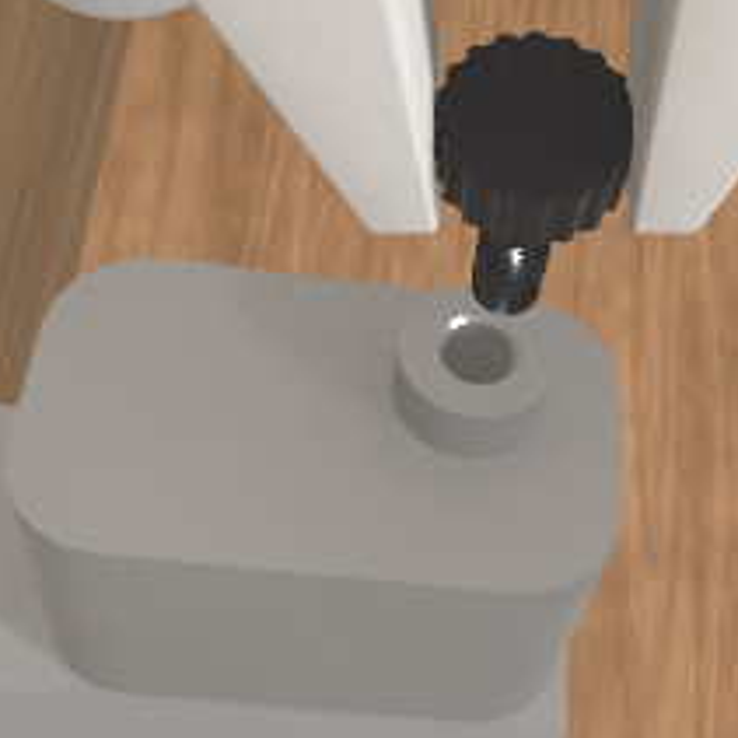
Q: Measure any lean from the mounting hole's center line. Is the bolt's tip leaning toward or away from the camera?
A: It's leaning away from the camera.
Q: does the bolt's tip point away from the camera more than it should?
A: yes
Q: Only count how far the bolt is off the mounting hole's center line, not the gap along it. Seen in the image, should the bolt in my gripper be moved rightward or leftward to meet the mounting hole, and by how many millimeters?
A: Leftward, 1.3 mm
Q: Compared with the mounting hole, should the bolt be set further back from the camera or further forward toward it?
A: Further forward
